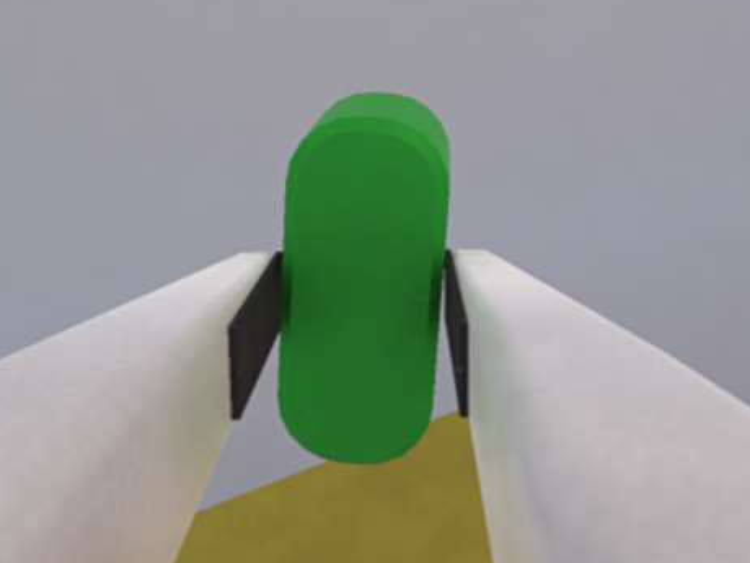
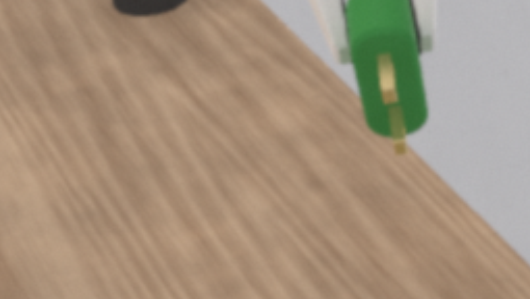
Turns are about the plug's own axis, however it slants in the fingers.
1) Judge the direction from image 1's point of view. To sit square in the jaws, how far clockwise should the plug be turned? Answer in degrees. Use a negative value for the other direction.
-4
